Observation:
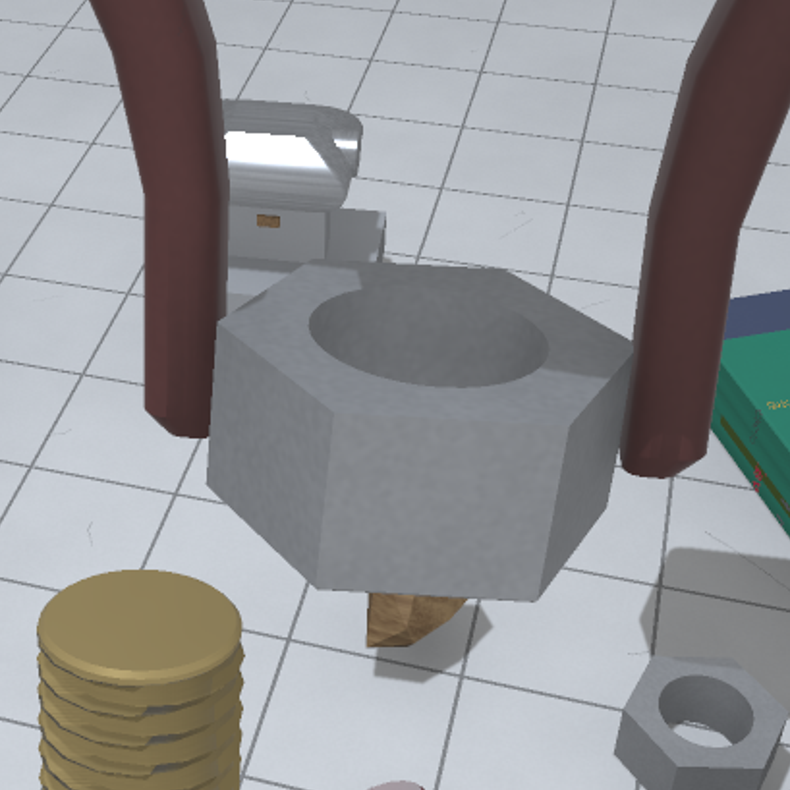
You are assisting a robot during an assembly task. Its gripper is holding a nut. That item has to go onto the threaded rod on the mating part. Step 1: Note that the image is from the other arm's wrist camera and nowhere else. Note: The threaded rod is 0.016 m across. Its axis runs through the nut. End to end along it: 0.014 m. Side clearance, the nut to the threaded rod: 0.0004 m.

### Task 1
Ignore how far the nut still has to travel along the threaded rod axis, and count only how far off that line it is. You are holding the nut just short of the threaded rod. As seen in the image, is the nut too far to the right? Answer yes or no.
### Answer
Yes
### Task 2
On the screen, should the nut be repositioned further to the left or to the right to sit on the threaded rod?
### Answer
It should be repositioned further to the left.
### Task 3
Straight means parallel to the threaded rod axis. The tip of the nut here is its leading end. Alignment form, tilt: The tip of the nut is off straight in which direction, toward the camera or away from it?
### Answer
The tip is off straight by 3.6° away from the camera.
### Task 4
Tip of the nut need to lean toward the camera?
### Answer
Yes
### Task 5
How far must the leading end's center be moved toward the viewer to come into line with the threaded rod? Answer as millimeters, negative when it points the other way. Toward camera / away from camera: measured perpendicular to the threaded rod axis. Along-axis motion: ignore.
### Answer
+3.8
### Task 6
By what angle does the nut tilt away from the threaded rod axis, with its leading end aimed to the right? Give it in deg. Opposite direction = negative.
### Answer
-2.7
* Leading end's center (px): (405, 499)
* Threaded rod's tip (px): (140, 617)
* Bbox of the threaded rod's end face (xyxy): [43, 569, 236, 670]
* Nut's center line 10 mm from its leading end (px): (421, 379)
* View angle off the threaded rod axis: 58.7 degrees
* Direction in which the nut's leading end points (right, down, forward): [-0.04, 0.89, 0.45]
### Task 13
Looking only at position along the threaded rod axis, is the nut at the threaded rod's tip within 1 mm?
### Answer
No
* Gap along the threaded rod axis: 8.9 mm
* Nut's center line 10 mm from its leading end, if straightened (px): (414, 375)
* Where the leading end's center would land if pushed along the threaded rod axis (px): (397, 603)
